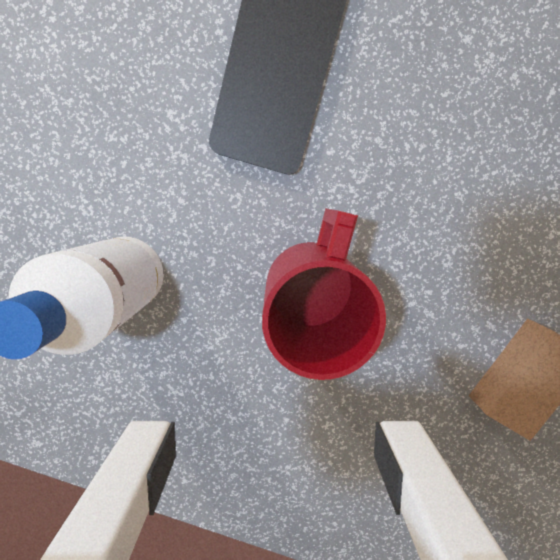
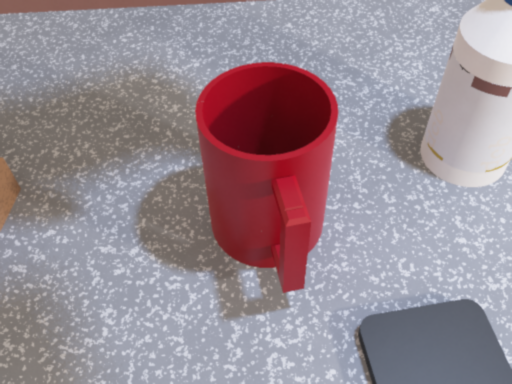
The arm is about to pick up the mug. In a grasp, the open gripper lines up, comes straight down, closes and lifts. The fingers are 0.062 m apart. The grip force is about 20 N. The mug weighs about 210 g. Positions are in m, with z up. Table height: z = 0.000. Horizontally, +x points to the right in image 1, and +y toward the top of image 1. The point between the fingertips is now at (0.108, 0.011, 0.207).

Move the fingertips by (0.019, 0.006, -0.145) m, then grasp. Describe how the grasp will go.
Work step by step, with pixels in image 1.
Open fingertips: (257, 302) and (350, 302)
Their height above the table: 0.062 m
Way in: a finger hits the mug at (378, 310).
Answer: A finger hits the mug on the way in.

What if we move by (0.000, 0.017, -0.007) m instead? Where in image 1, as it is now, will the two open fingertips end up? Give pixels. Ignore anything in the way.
(178, 377) and (371, 377)

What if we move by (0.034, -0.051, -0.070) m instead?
(282, 447) and (403, 447)

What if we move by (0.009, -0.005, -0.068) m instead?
(230, 365) and (359, 365)

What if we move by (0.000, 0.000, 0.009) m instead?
(168, 457) and (382, 457)

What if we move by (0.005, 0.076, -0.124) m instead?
(229, 193) and (337, 193)

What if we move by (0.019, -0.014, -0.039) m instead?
(246, 414) and (395, 414)

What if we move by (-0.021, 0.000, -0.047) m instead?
(154, 374) and (300, 374)
